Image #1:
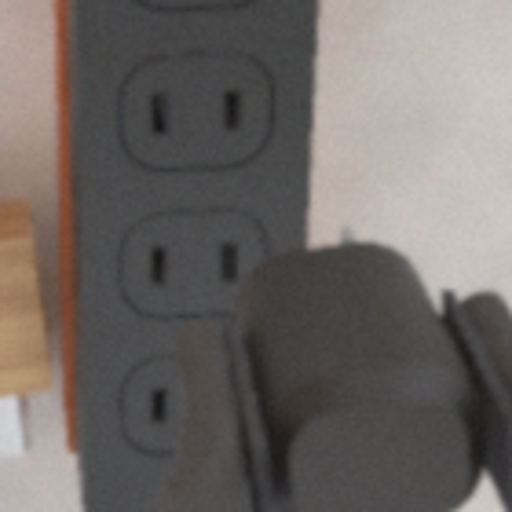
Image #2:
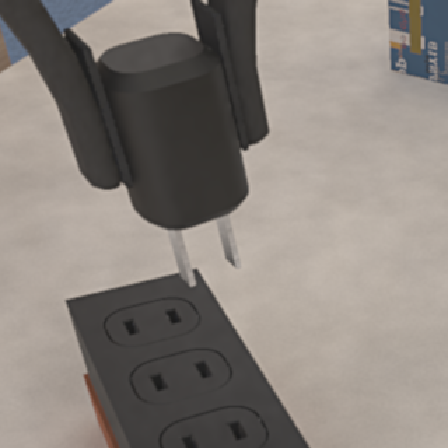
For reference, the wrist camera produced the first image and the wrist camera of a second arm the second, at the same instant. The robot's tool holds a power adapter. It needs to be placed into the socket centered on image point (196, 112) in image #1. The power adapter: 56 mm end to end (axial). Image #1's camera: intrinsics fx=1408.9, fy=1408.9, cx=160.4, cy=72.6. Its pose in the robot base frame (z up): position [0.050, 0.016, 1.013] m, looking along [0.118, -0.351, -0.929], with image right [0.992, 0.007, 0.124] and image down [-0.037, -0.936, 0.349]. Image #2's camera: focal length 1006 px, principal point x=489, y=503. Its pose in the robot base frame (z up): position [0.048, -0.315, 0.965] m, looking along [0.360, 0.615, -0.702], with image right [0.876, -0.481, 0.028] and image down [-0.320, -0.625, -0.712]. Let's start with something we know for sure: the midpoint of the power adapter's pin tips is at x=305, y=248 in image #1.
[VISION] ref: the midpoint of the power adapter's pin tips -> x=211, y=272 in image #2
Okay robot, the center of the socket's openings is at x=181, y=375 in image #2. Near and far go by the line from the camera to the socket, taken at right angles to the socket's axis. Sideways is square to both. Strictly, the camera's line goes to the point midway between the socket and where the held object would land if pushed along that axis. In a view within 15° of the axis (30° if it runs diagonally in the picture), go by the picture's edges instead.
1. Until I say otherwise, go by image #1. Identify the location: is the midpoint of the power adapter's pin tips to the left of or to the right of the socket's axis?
Right
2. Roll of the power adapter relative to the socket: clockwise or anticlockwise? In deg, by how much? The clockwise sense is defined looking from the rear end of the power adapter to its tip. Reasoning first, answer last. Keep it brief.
Across its tip, its midline runs from x=259, y=255 to x=351, y=242
Matched to the socket, that would run from x=259, y=249 to x=351, y=247
So it's rolled about 7° anticlockwise
=> 7° anticlockwise
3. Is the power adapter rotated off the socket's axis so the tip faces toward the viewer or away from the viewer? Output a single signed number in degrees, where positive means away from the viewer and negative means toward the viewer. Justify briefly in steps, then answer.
If it were straight, the power adapter would be seen about 30° from end-on
It's seen about 29° from end-on
Its rear end leans 30 - 29 = 1° toward the viewer, so its tip points away from the viewer
=> 1
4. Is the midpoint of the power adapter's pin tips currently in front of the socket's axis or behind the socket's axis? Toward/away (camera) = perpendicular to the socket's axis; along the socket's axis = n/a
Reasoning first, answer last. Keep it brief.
Image #1: tip at x=305, y=248, socket at x=196, y=112
Image #2: tip at x=211, y=272, socket at x=181, y=375
Let g be the gap along the axis, d the offset away from image #1's camera, and s the offset to the right in image #1
s ≈ 7.5 mm
In image #1 it looks 25.6 mm out along the axis: 0.4 g + 0.91 d - 0.03 s = 25.6
In image #2 it looks 24.2 mm out along the axis: 0.81 g - 0.5 d + 0.31 s = 24.2
Solving: g = 35.0 mm, d = 13.0 mm
=> Behind
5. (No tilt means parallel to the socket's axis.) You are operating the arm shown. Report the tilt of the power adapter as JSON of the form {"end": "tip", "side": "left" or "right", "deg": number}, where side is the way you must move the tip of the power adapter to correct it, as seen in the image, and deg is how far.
{"end": "tip", "side": "left", "deg": 3}
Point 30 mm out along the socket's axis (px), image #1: x=225, y=185
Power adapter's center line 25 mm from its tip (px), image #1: x=334, y=332
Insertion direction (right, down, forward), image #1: [-0.12, -0.35, 0.93]
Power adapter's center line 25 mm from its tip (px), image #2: x=187, y=182
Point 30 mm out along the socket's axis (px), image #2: x=159, y=283
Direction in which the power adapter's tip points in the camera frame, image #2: [0.03, 0.69, 0.72]
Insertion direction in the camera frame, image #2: [-0.03, 0.71, 0.70]
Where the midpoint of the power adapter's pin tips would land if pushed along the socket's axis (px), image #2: x=232, y=381
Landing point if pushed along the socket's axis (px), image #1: x=262, y=156
